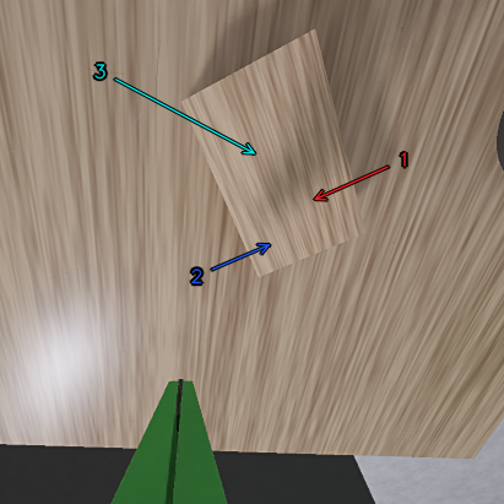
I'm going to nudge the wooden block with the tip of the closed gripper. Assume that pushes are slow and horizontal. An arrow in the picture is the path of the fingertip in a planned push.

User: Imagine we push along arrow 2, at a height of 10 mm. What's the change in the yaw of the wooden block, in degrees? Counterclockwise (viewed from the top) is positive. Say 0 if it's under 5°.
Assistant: 19
